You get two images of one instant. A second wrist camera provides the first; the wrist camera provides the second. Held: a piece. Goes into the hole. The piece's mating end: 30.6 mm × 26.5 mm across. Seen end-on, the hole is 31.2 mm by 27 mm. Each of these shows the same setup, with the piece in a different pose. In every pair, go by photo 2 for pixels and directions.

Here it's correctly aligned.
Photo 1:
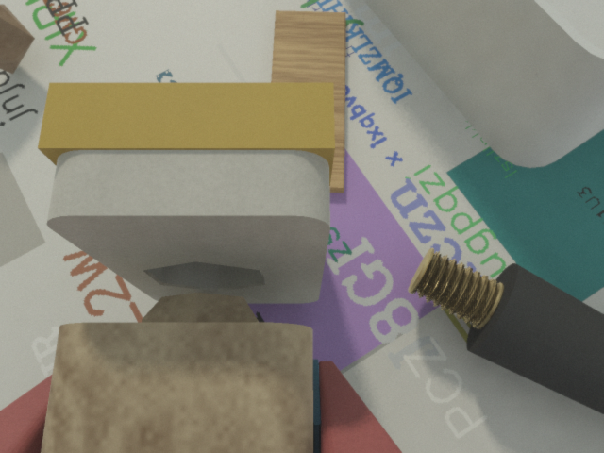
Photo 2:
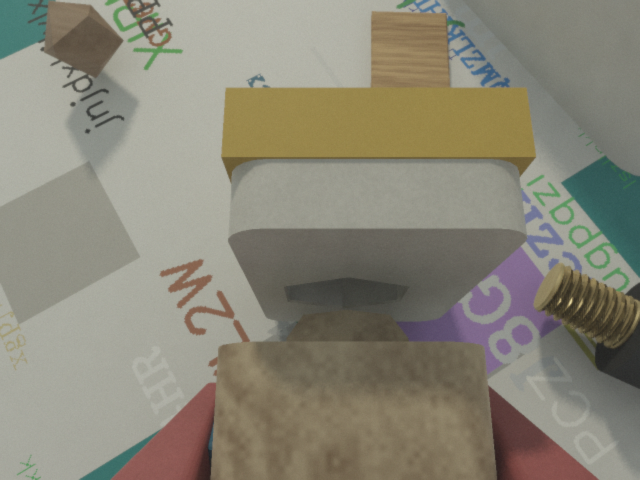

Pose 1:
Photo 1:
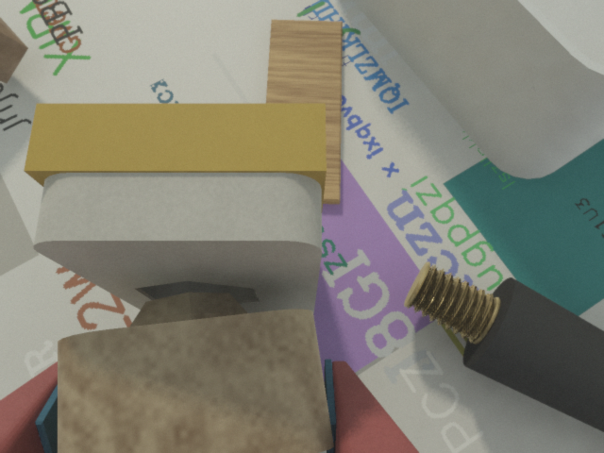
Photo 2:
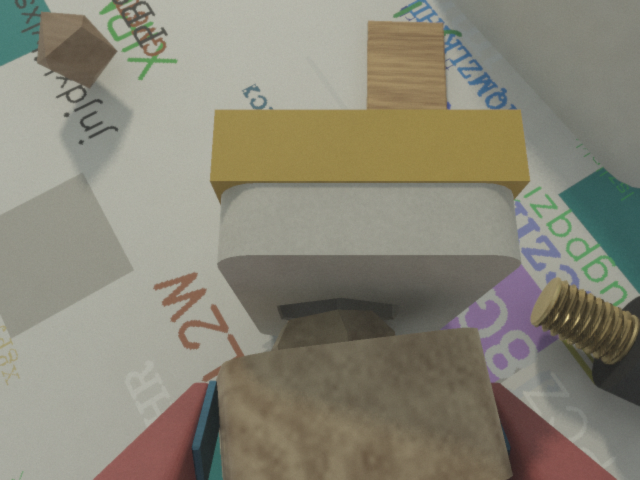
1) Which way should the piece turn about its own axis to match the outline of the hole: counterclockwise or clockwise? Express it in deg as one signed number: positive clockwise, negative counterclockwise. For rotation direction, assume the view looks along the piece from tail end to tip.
-12
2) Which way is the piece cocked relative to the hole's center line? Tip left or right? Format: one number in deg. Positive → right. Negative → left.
-8
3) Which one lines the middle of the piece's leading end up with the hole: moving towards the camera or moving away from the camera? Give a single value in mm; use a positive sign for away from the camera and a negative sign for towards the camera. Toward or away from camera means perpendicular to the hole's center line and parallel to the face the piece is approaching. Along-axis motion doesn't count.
+0.1
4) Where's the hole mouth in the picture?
(338, 312)
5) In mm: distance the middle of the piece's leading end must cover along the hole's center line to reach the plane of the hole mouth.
1.7 mm

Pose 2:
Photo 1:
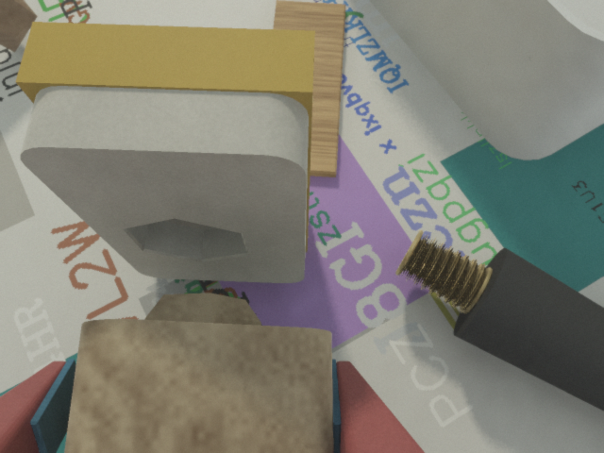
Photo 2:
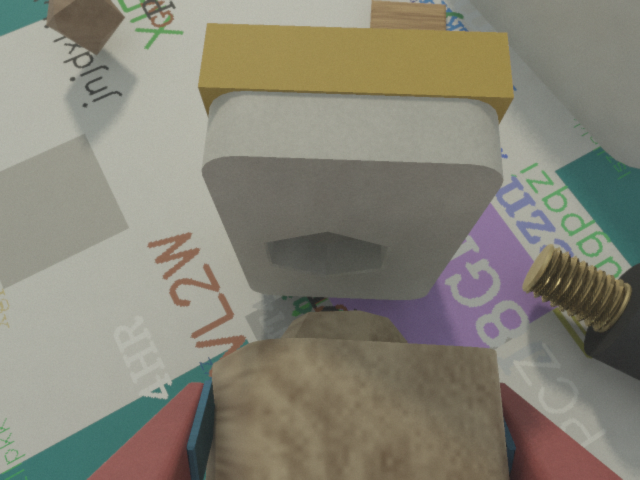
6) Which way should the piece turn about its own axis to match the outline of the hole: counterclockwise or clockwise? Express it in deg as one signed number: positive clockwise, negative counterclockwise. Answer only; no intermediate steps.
-20
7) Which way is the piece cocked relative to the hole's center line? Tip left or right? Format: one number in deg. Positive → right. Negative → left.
-2
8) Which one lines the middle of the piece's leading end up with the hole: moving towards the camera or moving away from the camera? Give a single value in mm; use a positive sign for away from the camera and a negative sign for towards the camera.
-4.8
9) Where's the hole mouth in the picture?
(326, 257)
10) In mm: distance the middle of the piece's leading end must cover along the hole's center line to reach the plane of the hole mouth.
13.5 mm

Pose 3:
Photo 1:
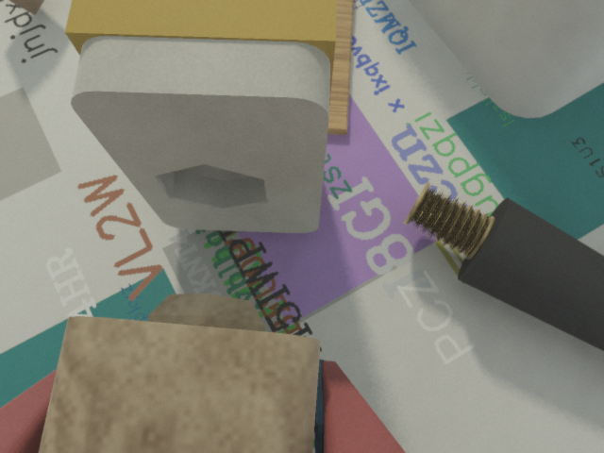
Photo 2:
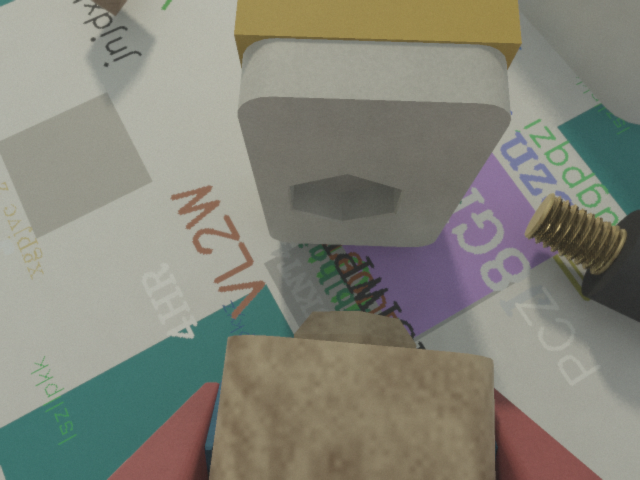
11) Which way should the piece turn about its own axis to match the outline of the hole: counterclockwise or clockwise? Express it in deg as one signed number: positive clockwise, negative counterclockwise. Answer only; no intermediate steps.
-2
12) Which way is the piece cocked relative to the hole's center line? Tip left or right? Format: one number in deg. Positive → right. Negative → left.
+3
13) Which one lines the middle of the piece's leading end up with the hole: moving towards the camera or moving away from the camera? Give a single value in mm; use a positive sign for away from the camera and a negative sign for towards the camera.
+1.2
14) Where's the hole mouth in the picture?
(344, 201)
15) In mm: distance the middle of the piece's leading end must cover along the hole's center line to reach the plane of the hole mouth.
30.1 mm
